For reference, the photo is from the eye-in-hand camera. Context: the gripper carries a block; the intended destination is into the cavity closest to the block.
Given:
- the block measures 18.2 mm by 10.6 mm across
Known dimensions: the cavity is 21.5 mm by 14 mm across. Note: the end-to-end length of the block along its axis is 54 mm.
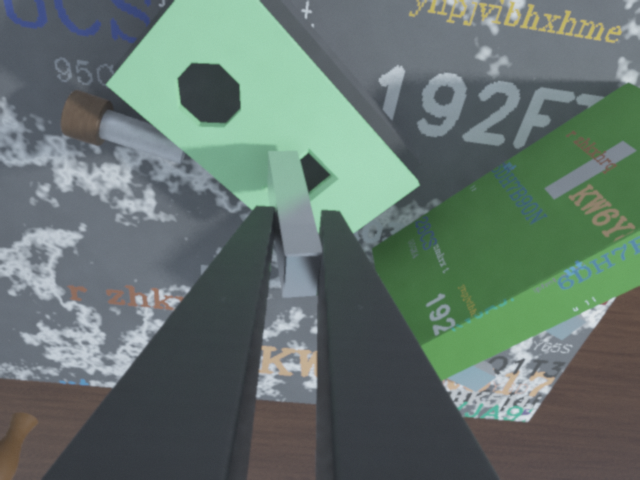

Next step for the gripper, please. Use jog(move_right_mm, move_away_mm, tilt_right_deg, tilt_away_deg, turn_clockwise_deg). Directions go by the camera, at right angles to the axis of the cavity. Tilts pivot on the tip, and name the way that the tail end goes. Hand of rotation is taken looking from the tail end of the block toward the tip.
jog(7.4, 7.0, -9, -7, 43)
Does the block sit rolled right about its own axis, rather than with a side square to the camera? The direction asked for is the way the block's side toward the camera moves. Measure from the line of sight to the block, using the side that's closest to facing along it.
Yes
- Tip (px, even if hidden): [281, 171]
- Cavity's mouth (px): [300, 183]
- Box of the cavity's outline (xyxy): [268, 154, 332, 210]
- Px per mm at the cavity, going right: 2.6
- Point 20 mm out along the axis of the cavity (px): [299, 210]
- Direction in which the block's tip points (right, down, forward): [-0.16, -0.67, 0.73]
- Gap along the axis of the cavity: 4 mm
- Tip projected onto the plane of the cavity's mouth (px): [282, 165]
